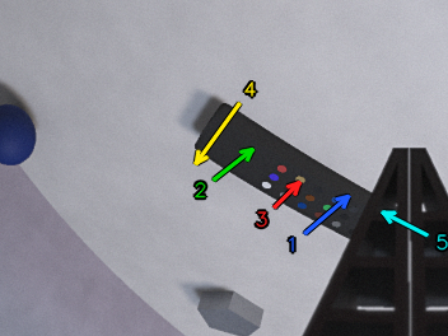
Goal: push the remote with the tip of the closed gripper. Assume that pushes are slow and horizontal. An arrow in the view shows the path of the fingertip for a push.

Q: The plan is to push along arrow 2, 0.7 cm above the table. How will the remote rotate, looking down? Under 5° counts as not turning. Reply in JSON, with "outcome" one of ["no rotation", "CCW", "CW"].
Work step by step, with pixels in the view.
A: The push goes from (214, 179) to (252, 149).
In the view, it goes mostly right.
The center of mass is at (298, 182).
The push's line passes above the center of mass.
Pushing right, above the center of mass, turns it clockwise.
Answer: {"outcome": "CW"}
